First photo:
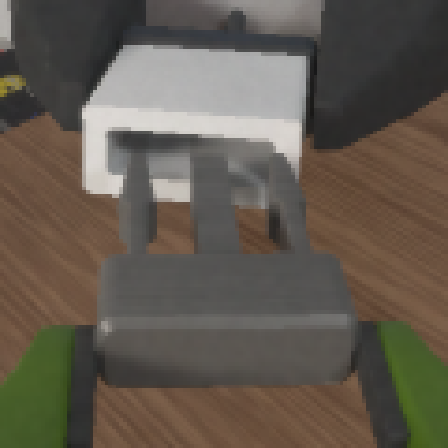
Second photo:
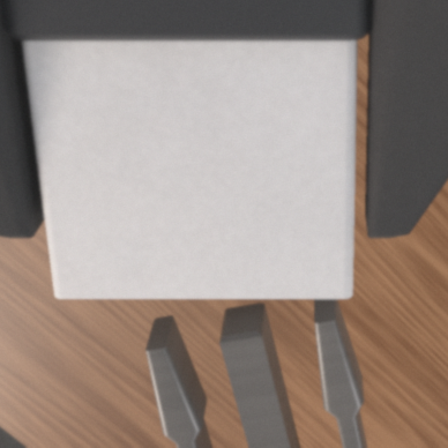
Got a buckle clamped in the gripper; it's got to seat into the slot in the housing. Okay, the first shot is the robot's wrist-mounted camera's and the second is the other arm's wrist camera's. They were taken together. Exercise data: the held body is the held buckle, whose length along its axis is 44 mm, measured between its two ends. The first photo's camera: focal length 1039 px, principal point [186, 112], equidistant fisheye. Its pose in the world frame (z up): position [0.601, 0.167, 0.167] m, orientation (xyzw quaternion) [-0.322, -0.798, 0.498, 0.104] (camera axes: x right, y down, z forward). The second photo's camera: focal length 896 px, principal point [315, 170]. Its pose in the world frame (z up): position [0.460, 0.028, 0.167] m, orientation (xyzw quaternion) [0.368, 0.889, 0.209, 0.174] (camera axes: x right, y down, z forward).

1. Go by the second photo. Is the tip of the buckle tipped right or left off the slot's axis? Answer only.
left
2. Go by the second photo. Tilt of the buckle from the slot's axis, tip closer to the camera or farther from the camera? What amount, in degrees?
0°
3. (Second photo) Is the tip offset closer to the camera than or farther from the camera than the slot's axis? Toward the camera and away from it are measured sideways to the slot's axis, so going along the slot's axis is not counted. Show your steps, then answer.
The second photo: tip at [241, 319], slot at [210, 266]
The first photo: tip at [207, 175], slot at [189, 158]
Let g be the gap along the axis, d the offset away from the second photo's camera, and s the offset to the right in the second photo
s ≈ 3.6 mm
In the second photo it looks 6.6 mm out along the axis: 0.88 g - 0.47 d + 0.01 s = 6.6
In the first photo it looks 1.6 mm out along the axis: 0.44 g + 0.88 d - 0.15 s = 1.6
Solving: g = 6.9 mm, d = -1.0 mm
Answer: closer
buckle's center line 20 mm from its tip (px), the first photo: [215, 246]
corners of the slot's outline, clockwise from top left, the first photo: [105, 127], [277, 141], [274, 189], [105, 174]
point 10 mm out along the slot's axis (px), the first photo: [179, 186]
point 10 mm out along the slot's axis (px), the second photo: [213, 337]
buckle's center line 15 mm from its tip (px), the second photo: [267, 415]
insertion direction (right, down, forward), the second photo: [0.00, -0.92, -0.38]
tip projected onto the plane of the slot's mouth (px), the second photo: [239, 269]
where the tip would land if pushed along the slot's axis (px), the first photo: [213, 156]
